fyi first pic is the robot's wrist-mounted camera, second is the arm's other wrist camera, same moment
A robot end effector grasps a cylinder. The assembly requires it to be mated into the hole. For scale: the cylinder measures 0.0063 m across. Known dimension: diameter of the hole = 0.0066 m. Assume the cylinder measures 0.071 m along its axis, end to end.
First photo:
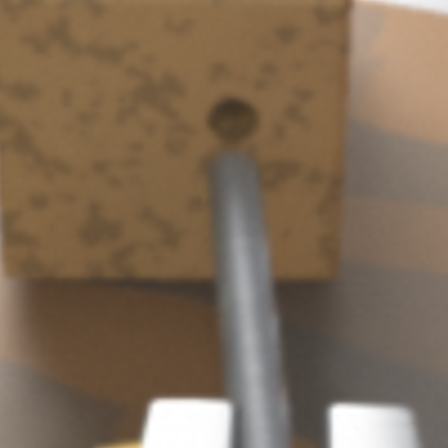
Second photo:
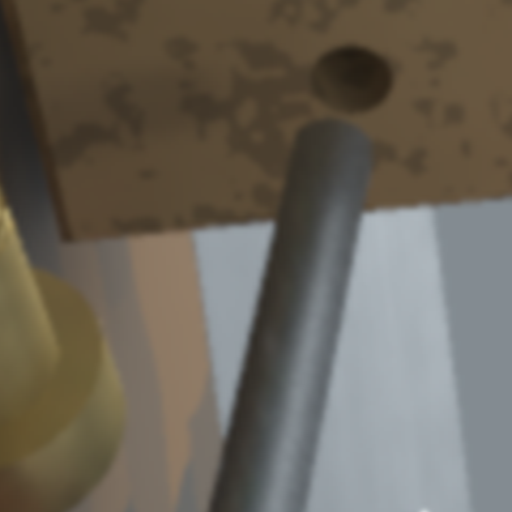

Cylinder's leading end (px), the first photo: (232, 171)
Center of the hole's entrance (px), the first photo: (233, 120)
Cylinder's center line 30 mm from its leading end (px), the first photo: (253, 370)
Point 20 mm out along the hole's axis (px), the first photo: (230, 220)
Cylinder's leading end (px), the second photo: (333, 149)
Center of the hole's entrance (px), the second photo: (351, 80)
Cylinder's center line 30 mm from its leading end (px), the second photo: (269, 451)
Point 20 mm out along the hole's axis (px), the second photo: (346, 237)
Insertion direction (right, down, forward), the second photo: [0.02, -0.49, 0.87]
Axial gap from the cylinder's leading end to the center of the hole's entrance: 9 mm
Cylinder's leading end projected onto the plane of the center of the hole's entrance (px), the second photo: (336, 81)
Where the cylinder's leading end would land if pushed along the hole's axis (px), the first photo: (233, 128)

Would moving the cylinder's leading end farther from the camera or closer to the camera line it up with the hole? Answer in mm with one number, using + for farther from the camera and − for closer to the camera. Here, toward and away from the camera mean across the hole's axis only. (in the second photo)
0

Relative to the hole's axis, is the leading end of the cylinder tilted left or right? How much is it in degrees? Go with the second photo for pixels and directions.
Right, 7°

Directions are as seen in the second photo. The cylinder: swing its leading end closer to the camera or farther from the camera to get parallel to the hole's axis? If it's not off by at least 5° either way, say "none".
Farther

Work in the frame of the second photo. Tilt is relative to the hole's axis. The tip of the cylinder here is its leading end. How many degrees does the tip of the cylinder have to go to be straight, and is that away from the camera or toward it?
6°, away from the camera

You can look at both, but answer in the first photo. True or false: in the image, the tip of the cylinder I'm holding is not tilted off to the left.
False

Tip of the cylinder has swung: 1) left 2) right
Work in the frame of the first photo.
1
